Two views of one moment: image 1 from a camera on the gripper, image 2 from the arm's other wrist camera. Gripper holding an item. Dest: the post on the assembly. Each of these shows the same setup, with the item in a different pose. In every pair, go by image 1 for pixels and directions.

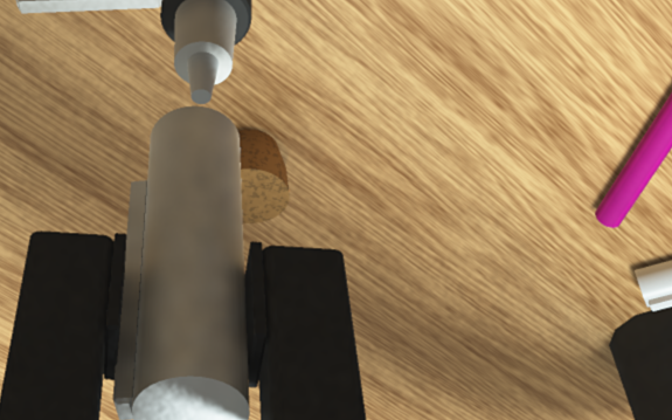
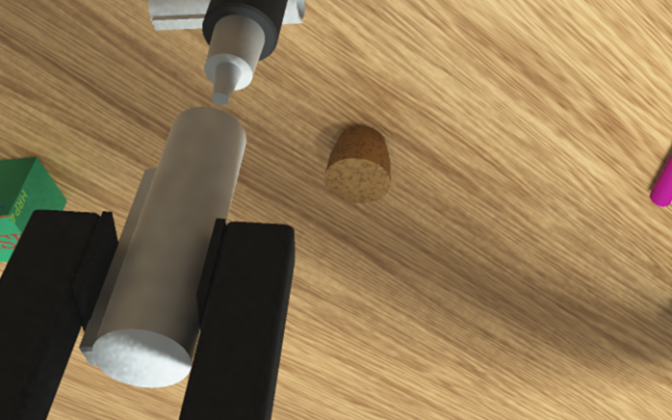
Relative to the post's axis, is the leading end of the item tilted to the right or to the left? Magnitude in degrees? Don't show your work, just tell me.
Left, 2 deg

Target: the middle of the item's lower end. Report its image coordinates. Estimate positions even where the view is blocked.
[194, 140]

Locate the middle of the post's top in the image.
[201, 96]

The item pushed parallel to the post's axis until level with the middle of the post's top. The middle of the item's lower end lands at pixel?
[197, 104]

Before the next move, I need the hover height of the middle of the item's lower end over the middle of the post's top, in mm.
8.7 mm

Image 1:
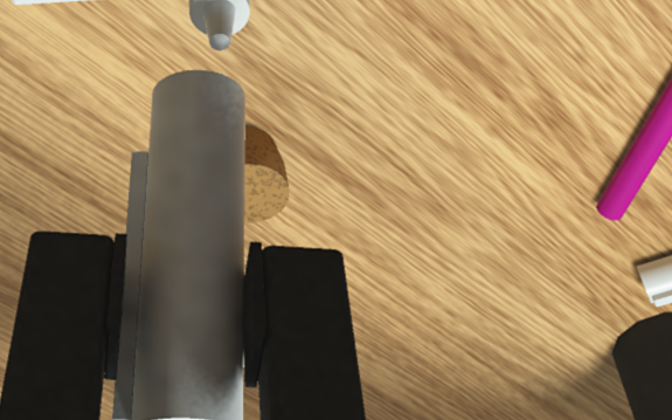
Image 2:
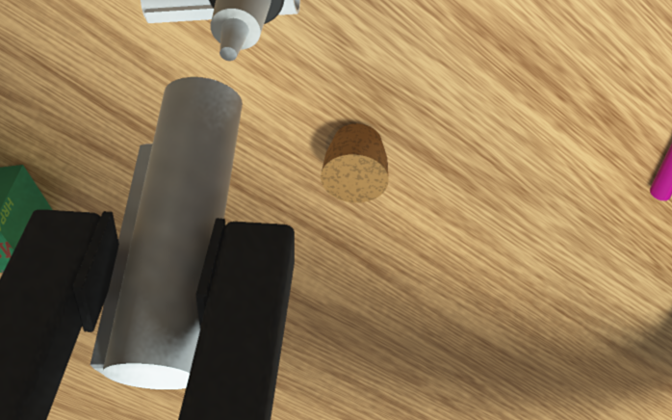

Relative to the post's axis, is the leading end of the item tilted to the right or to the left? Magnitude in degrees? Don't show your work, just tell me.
Right, 1 deg

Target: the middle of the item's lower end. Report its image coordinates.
[198, 95]

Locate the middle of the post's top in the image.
[219, 42]

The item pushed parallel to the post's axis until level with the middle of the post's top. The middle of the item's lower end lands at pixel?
[199, 56]

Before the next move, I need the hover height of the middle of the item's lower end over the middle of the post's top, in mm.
10.3 mm

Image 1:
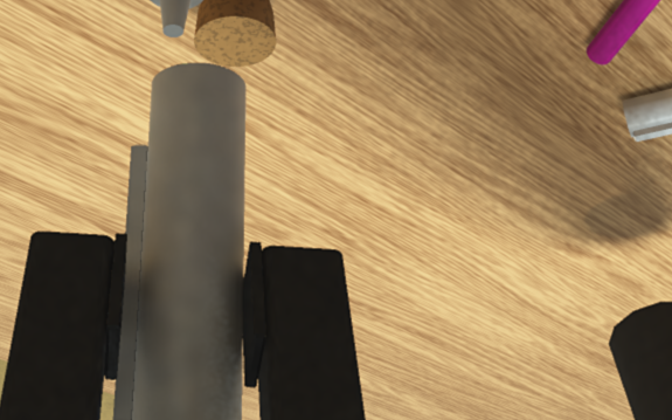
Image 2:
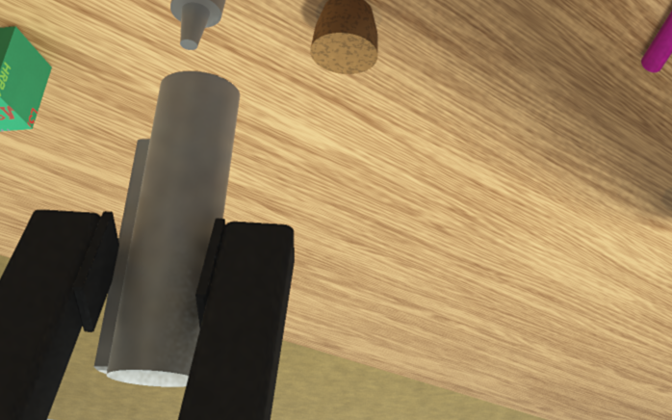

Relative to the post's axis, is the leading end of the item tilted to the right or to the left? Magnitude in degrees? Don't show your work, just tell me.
0 deg

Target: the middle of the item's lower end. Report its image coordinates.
[198, 85]

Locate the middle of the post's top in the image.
[173, 31]

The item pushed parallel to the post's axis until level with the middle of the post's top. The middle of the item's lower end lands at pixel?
[201, 27]

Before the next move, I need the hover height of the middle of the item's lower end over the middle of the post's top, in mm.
11.5 mm
